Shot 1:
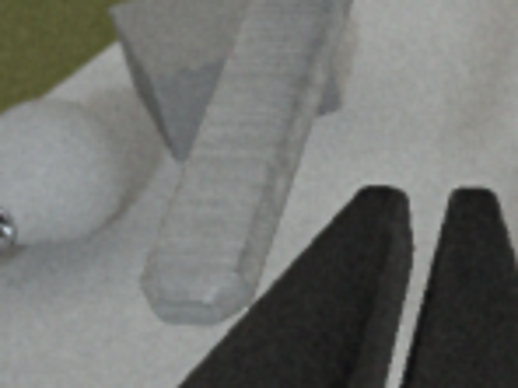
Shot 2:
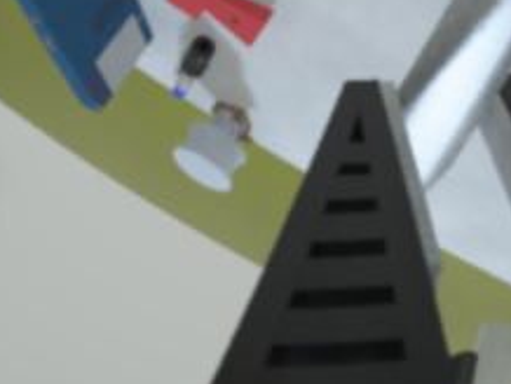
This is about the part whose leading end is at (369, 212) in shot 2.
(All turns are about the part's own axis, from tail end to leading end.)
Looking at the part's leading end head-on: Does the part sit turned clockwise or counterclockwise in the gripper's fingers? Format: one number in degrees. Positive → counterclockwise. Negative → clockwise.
24.5
